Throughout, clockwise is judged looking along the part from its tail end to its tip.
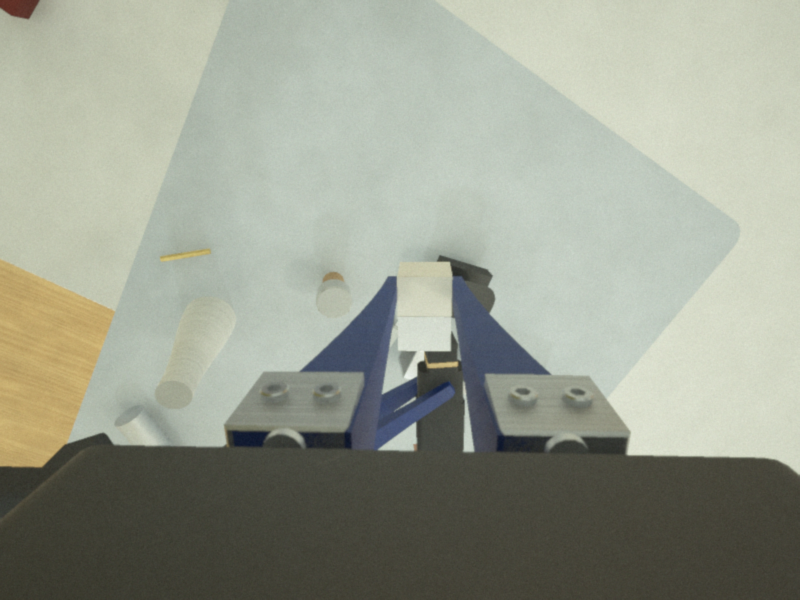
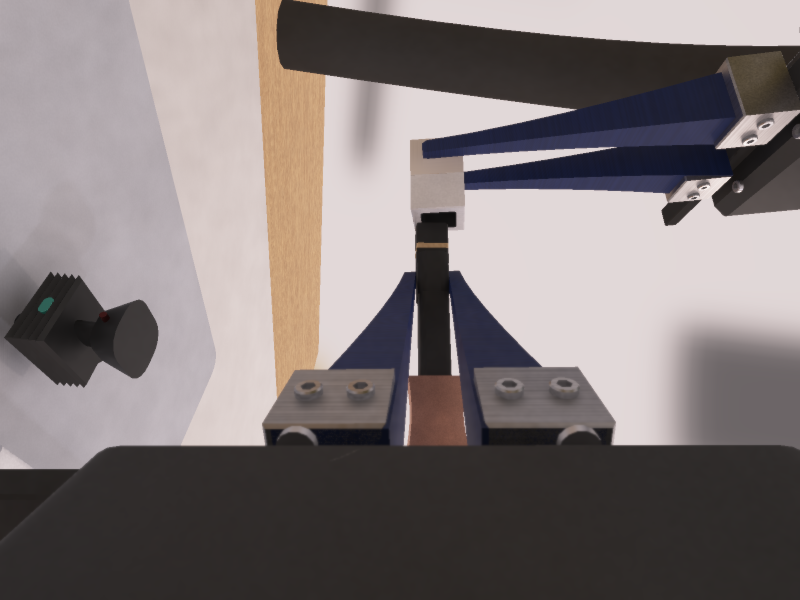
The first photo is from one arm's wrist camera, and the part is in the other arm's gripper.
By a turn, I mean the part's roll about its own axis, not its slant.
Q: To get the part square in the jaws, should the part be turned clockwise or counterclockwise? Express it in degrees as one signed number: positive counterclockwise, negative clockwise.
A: 5

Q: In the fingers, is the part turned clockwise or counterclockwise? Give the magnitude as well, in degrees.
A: 5° clockwise
